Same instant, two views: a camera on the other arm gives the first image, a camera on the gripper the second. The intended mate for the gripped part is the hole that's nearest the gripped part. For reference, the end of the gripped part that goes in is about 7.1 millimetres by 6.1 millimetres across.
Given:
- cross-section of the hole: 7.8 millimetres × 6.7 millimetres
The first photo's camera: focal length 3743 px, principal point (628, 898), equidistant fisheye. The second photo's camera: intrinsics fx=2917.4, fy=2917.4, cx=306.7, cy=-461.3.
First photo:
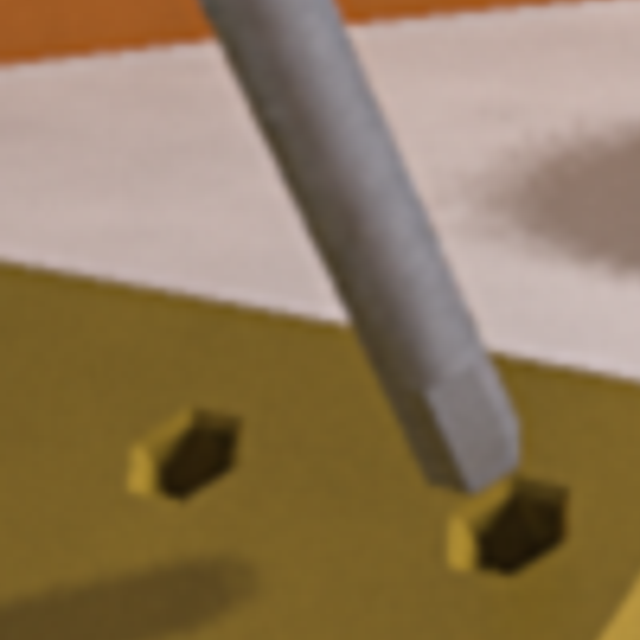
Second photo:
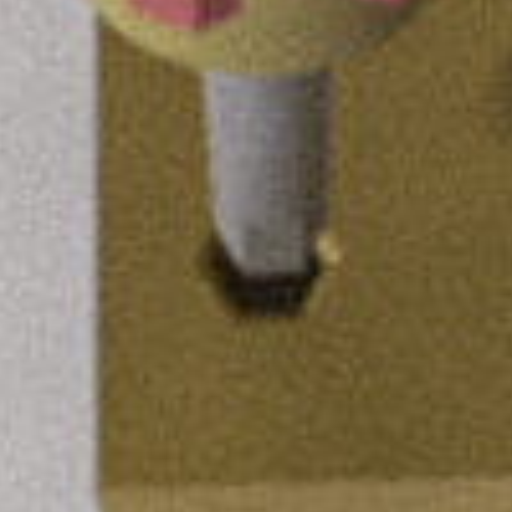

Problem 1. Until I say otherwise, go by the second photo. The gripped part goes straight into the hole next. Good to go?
Yes. It's lined up and straight, so guide it straight in.
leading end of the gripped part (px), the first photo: (475, 460)
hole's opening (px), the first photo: (509, 526)
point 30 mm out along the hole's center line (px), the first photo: (357, 191)
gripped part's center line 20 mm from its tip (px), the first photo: (373, 235)
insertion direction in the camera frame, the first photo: [0.28, 0.60, 0.75]
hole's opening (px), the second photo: (268, 259)
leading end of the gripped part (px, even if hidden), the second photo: (271, 226)
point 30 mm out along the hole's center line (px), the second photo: (262, 85)
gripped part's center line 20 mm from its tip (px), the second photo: (268, 109)
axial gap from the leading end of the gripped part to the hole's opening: 6.3 mm
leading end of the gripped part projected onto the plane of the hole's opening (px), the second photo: (272, 259)
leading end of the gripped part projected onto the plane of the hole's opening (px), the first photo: (505, 526)

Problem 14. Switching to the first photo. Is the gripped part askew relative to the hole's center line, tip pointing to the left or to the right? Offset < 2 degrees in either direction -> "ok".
ok
